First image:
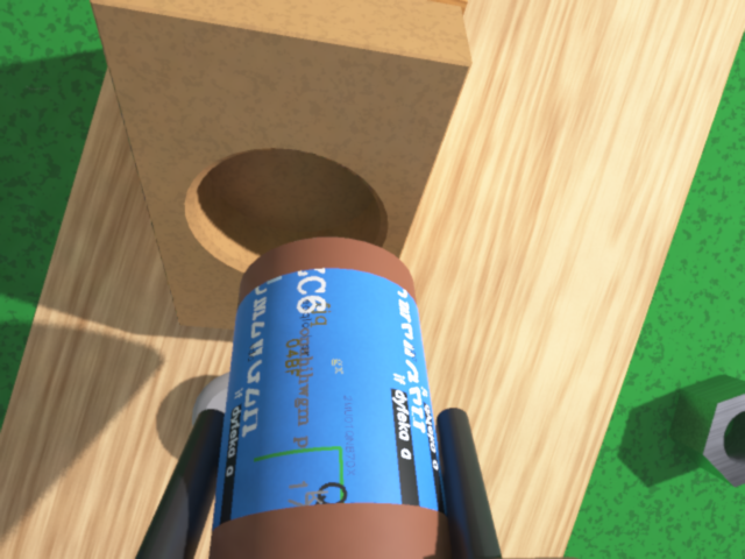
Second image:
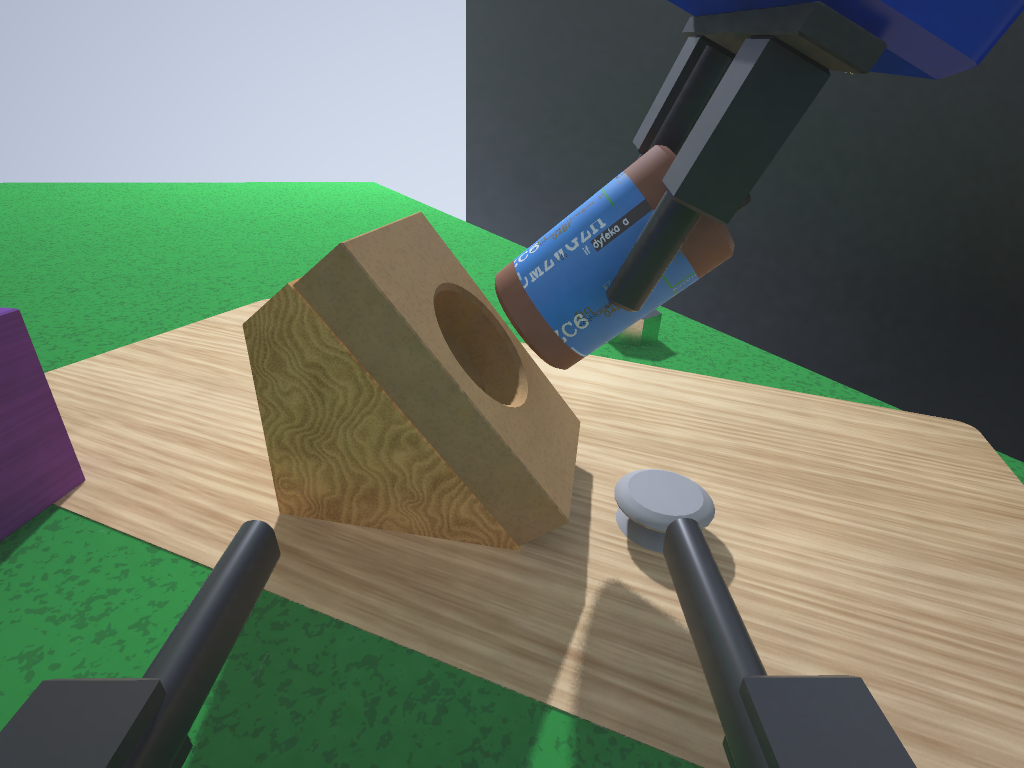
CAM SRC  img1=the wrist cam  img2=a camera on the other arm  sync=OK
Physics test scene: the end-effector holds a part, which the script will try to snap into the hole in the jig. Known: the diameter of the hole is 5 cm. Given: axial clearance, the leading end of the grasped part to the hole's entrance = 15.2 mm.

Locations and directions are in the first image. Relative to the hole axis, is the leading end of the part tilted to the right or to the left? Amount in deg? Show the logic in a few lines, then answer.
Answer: Leading end at (328, 288)
50 mm back along its center line: (331, 485)
If it were straight, that would be at (316, 487)
The difference has a component of 14.0 px to the right
At about 4.82 px/mm, that's 14.0 / 4.82 = 2.9 mm
Its back end leans asin(2.9 / 50) = 3° that way, so its leading end points to the left
Answer: 3° left
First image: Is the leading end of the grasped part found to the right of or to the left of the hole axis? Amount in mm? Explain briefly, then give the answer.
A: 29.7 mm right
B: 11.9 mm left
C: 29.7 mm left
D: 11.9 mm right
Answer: Leading end at (328, 288), hole at (288, 226)
Gap along the axis ≈ 15.2 mm
Pushed straight in, it lands at (330, 244)
Its miss has a component of 43.3 px to the right
Scale that way ≈ 3.63 px/mm
Offset = 43.3 / 3.63 = 11.9 mm
Answer: D
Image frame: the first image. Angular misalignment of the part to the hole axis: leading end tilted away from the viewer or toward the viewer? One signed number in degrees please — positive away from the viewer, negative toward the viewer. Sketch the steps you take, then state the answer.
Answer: If it were straight, the part would be seen about 56° from end-on
It's seen about 54° from end-on
Its back end leans 56 - 54 = 2° toward the viewer, so its leading end points away from the viewer
Answer: 2
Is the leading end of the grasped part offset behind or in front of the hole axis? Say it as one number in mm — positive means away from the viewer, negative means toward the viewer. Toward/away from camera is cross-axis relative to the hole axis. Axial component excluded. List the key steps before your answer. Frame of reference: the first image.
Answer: The first image: leading end at (328, 288), hole at (288, 226)
The second image: leading end at (529, 323), hole at (484, 343)
Let g be the gap along the axis, d the offset away from the first image's camera, and s the offset to the right in the first image
s ≈ 11.9 mm
In the first image it looks 14.9 mm out along the axis: 0.76 g + 0.65 d - 0.04 s = 14.9
In the second image it looks 3.5 mm across the axis (down is positive): 0.98 d - 0.19 s = 3.5
Solving: g = 15.2 mm, d = 5.9 mm
Answer: 5.9
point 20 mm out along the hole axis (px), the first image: (281, 287)
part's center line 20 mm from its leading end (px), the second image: (571, 292)
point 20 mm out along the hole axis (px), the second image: (526, 315)
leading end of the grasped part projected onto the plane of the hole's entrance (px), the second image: (499, 343)
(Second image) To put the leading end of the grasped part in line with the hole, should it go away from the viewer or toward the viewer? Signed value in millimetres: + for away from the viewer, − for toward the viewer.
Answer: -12.8
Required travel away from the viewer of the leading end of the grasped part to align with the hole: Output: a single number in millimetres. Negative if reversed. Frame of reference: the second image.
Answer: -12.8
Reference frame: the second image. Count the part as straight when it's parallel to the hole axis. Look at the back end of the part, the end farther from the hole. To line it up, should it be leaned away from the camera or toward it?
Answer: Toward it
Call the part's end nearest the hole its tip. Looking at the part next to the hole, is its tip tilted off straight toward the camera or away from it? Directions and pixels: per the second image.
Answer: Its tip is tilted off toward the camera.
